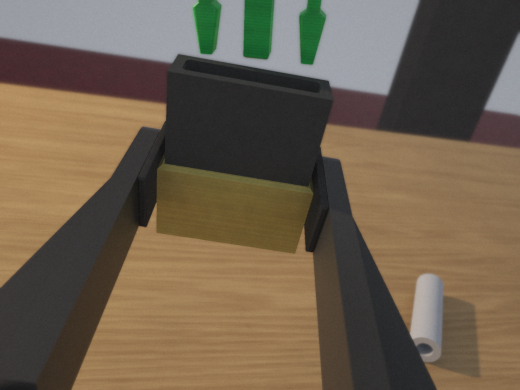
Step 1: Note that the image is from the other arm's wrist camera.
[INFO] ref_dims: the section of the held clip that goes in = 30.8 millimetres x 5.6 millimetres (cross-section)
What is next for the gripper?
Swing the held clip's rear end 6 degrees right, pivoting on its leading end. Roll it 6 degrees counterclockwise, as seen from its rear end. Move the held clip 9.2 mm towards the camera. Then push it straight in.

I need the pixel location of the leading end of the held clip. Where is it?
(257, 55)

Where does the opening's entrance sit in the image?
(253, 76)

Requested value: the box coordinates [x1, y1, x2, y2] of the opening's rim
[181, 59, 321, 93]

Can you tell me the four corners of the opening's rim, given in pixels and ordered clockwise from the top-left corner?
(186, 59), (319, 82), (321, 93), (181, 69)

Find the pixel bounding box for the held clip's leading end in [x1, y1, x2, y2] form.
[199, 46, 314, 65]

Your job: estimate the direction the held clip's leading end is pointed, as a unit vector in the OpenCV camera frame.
[-0.05, 0.80, 0.60]

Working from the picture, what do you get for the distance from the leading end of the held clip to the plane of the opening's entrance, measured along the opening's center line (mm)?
1.7

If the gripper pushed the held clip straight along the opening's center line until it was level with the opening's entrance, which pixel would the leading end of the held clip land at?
(256, 62)

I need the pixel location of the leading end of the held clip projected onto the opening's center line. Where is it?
(254, 68)

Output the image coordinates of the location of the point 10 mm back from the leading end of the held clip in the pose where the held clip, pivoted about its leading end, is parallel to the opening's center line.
(264, 12)
